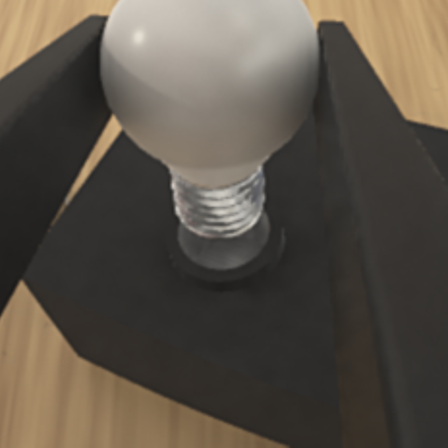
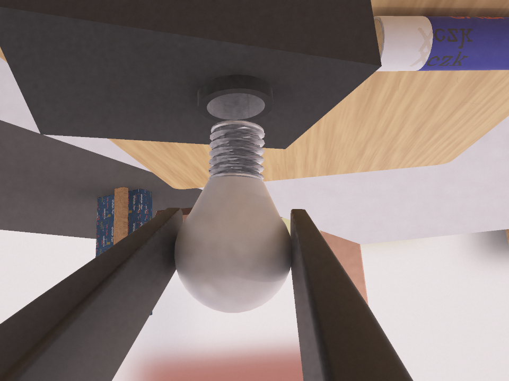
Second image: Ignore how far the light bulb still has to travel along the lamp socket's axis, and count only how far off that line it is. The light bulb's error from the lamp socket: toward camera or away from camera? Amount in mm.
Away from camera, 1.4 mm.

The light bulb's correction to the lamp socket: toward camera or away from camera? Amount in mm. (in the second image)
Toward camera, 1.4 mm.

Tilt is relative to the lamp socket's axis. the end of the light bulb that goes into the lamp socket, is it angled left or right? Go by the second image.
right

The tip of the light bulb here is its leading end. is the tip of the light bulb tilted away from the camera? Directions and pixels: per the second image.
no

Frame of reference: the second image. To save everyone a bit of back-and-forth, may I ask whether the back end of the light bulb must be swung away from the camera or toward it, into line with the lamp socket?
Toward
